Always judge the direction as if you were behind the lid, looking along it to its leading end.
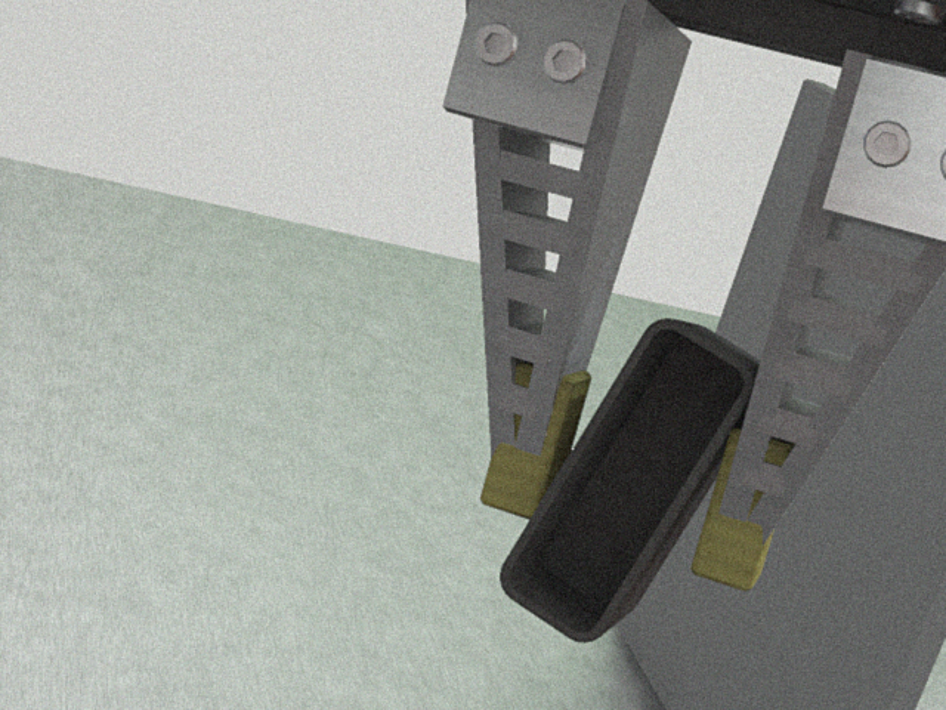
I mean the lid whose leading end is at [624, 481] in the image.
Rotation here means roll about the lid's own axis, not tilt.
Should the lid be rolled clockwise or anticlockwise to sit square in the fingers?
clockwise

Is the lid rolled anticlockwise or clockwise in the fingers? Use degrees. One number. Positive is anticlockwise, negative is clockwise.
15
